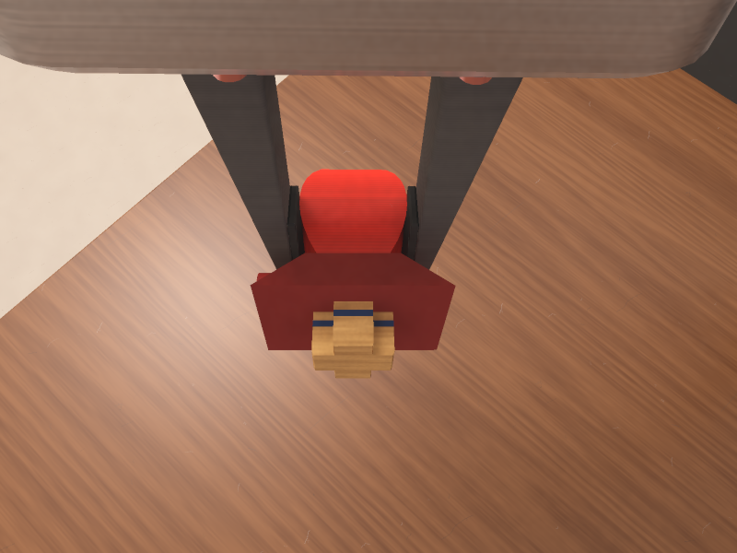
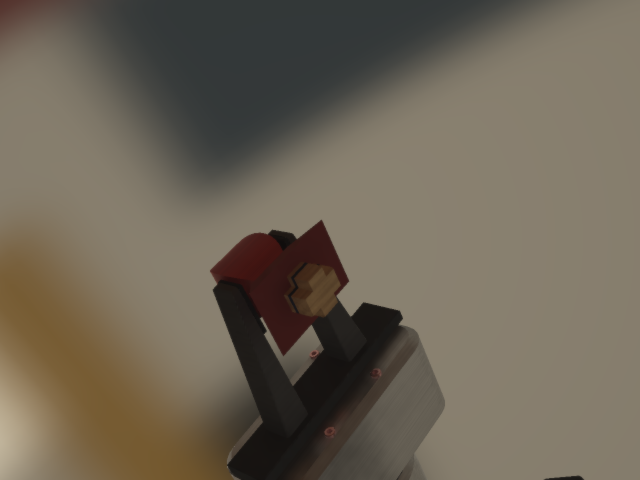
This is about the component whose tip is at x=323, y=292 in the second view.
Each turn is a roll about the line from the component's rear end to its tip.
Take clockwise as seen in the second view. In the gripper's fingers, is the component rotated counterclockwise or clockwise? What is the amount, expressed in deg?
0°
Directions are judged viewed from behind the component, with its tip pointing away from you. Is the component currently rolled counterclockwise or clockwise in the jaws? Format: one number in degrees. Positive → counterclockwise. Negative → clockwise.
0
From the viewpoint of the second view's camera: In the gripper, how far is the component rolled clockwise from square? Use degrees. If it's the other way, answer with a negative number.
0
